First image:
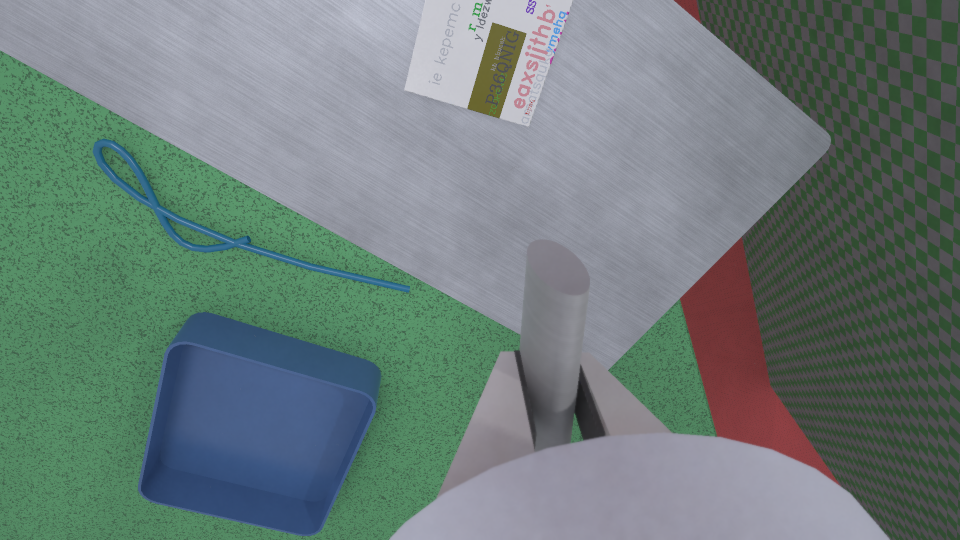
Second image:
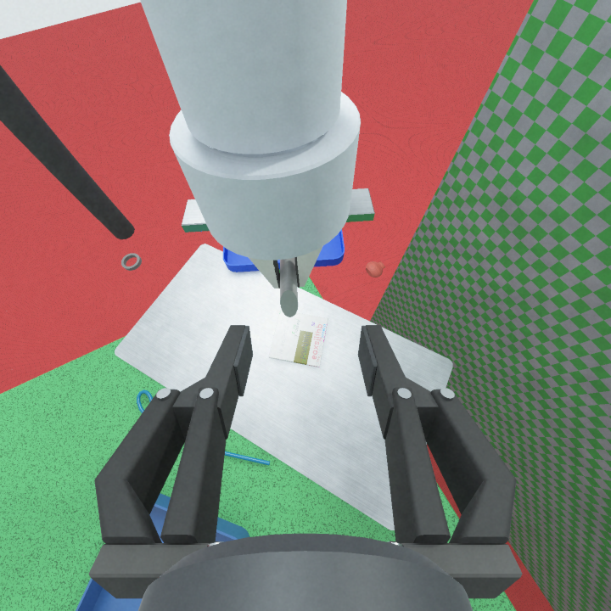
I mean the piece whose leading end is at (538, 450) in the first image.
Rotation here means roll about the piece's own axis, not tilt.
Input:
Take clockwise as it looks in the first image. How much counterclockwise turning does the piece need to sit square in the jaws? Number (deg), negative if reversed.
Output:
-2.5
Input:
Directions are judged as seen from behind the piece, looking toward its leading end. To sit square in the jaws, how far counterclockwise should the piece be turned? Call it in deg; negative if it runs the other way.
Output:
-2.5
